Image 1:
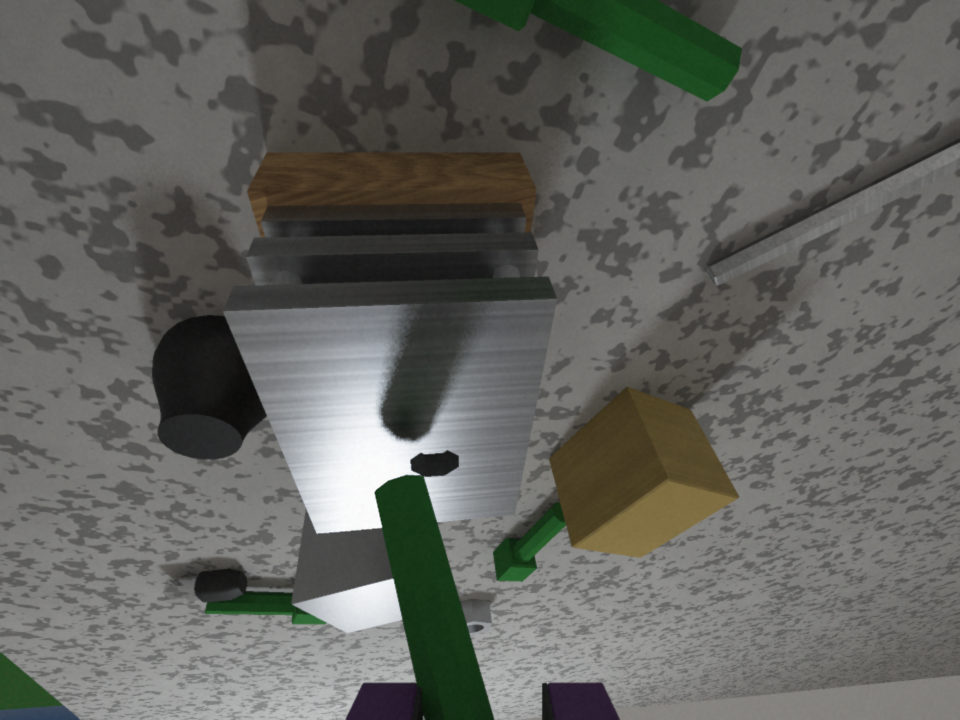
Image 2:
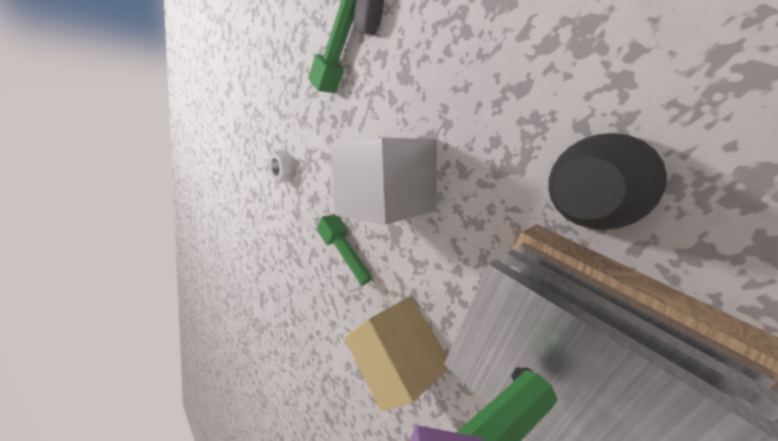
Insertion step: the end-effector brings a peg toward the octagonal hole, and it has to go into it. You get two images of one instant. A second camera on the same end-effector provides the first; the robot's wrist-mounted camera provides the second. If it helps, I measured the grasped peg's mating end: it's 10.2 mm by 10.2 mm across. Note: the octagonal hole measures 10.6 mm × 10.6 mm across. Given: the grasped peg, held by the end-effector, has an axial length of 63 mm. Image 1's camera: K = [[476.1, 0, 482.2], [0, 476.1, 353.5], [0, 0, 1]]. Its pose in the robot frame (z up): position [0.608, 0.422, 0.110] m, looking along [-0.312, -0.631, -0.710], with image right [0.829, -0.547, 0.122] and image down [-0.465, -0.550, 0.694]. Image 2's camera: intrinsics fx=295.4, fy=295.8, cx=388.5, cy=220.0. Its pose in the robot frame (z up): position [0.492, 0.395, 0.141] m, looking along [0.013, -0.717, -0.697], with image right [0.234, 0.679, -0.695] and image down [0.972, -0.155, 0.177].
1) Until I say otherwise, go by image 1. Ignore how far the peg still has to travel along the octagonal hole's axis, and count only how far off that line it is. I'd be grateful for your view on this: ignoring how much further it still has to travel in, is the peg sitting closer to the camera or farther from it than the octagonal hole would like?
closer
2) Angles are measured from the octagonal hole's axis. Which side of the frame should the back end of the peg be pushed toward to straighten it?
Left
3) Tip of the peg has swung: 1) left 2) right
1
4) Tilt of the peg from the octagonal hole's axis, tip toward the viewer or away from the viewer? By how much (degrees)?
9° toward
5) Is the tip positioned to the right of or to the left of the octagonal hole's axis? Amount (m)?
0.0075 m left
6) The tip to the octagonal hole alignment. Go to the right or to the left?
right
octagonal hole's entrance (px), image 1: x=434, y=463
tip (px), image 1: x=399, y=485
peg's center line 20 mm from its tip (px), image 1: x=425, y=587
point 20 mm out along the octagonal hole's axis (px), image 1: x=440, y=554
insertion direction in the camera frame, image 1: [-0.12, -0.69, 0.71]
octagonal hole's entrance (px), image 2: x=528, y=383
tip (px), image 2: x=540, y=387
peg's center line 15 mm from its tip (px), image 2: x=508, y=418
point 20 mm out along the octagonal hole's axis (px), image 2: x=502, y=423
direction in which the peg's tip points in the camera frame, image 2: [0.83, -0.29, 0.48]
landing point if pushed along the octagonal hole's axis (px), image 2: x=547, y=375
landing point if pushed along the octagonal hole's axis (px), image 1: x=399, y=458
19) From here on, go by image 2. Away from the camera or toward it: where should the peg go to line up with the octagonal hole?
Away from it
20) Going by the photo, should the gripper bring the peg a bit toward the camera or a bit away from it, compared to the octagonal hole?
A bit away from the camera, 7.3 mm.
